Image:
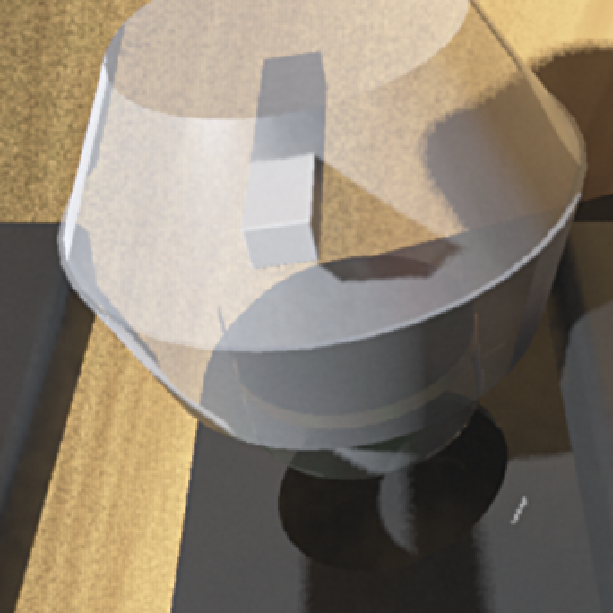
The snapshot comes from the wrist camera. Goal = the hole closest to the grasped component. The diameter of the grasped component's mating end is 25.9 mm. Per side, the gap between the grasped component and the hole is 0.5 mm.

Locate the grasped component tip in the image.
[366, 397]
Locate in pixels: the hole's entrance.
[391, 474]
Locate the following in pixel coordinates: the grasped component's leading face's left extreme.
[257, 430]
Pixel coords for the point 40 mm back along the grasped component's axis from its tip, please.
[295, 72]
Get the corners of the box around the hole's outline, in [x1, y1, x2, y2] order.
[278, 389, 508, 570]
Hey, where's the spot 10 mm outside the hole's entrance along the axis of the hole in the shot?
[363, 411]
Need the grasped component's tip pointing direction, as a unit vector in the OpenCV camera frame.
[0.16, 0.79, 0.59]
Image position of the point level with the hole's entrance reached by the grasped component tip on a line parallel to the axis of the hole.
[391, 456]
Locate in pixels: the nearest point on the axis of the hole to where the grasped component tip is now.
[365, 414]
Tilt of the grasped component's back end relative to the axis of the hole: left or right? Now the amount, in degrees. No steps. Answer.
Right, 8°
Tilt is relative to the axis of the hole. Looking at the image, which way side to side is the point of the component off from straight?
Left
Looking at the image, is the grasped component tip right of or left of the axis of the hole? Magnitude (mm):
Right, 0.8 mm
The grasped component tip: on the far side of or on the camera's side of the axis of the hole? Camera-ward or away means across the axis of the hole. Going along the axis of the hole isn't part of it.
Far side
